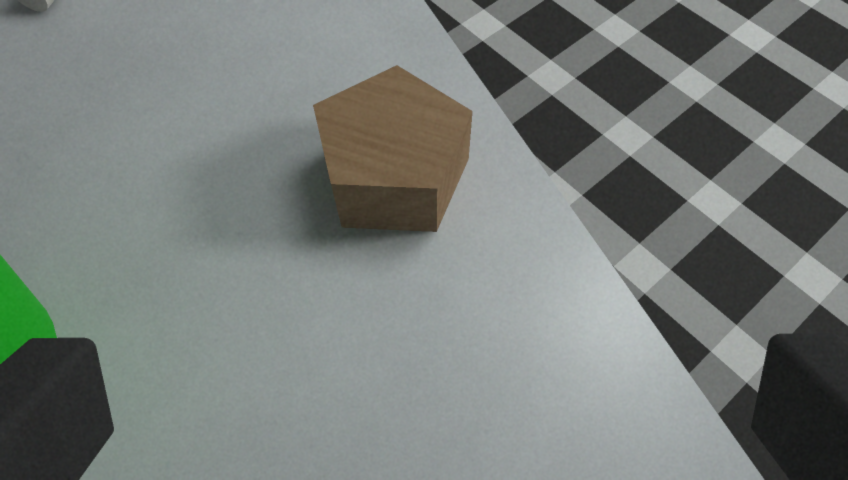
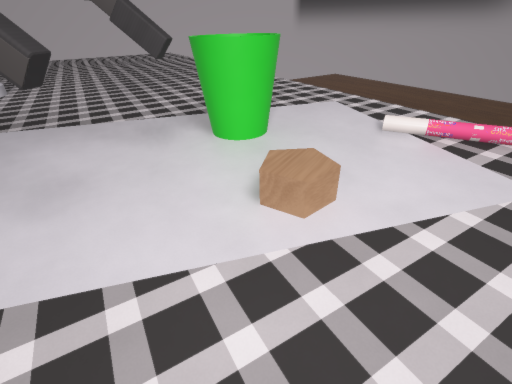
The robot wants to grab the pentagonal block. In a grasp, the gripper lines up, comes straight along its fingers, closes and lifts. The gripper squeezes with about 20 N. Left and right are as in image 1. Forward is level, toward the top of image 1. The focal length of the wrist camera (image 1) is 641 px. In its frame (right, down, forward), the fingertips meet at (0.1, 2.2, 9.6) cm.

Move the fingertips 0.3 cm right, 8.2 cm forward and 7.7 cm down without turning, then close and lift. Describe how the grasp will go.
It's held firmly, and lifts cleanly.

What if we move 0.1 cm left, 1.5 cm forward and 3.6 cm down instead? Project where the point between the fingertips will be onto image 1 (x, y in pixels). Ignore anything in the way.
(427, 364)

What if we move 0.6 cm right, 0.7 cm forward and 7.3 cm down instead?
(453, 441)

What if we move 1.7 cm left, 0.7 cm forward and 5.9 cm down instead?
(357, 430)

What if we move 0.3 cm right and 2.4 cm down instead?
(449, 423)
